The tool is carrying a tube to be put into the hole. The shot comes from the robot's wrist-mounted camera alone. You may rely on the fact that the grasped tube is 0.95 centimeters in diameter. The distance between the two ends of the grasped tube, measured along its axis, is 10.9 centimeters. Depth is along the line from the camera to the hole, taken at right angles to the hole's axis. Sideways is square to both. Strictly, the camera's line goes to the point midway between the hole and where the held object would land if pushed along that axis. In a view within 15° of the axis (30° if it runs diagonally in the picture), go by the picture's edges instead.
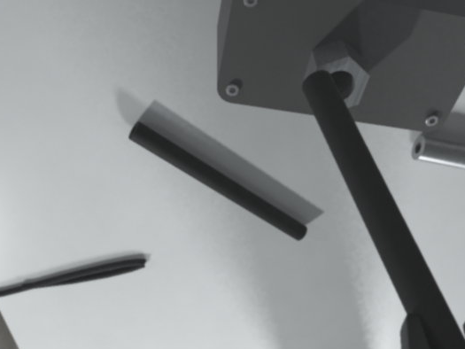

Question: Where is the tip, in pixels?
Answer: (316, 82)
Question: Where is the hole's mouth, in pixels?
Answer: (338, 86)
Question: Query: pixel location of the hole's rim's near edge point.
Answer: (334, 71)
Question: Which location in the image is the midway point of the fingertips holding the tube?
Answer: (440, 320)
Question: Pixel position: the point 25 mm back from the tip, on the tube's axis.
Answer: (346, 144)
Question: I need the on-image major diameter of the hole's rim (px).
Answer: 35
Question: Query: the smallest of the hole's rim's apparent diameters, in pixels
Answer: 29
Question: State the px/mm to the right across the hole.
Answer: 3.3
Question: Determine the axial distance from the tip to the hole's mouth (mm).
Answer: 5.7
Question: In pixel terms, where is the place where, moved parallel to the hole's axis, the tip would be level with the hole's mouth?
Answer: (314, 73)
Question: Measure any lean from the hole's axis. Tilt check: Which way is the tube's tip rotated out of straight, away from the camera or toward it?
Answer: The tip is rotated 20° toward the camera.
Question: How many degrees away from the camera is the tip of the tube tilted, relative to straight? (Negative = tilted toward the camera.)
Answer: -20°
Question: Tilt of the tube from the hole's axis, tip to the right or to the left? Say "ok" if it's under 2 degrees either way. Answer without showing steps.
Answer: left
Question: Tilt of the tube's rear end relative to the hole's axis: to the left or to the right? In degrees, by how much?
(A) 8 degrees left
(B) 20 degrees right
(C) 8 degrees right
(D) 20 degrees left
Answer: C
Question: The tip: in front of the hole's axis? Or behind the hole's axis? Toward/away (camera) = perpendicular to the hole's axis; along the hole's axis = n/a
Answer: in front
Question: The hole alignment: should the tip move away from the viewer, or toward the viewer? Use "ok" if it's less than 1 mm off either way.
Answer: away
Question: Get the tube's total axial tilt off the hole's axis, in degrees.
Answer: 21
